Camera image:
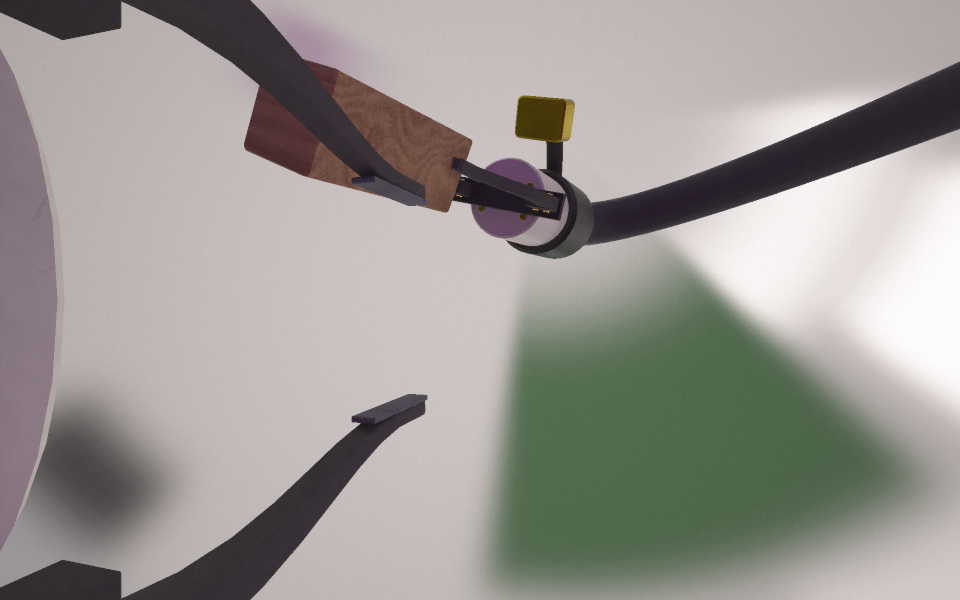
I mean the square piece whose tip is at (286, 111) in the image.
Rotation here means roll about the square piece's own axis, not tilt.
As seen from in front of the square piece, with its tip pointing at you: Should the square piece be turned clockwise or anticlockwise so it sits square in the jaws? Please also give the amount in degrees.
anticlockwise, 9°
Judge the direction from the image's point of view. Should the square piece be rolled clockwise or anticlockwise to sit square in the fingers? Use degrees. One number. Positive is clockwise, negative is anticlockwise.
-9
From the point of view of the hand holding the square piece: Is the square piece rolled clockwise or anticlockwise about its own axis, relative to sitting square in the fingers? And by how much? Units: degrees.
anticlockwise, 9°
